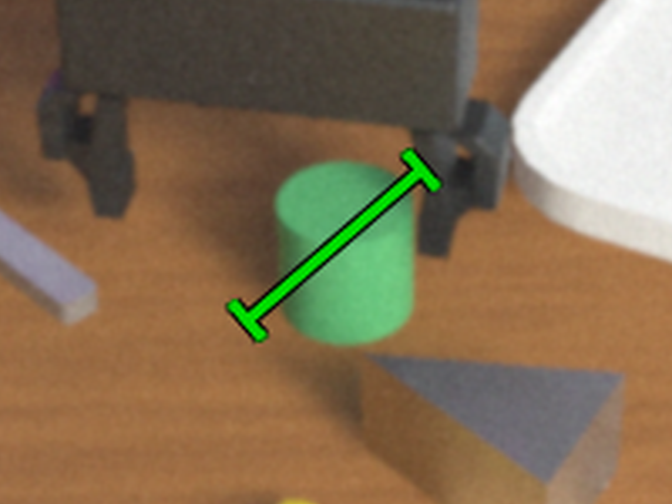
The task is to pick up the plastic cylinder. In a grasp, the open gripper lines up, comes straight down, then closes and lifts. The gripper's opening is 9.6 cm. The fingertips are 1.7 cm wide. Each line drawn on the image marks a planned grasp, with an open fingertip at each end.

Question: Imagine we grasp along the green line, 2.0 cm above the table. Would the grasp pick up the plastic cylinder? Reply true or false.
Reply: true
